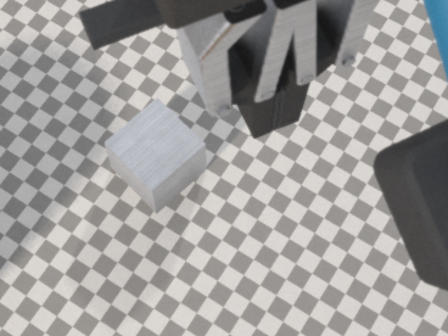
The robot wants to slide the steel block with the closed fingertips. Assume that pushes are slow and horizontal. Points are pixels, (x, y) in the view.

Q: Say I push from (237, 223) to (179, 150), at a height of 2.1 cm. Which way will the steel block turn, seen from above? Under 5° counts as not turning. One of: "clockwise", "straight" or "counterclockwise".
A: counterclockwise

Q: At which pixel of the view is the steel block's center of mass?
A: (157, 156)

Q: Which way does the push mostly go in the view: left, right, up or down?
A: up
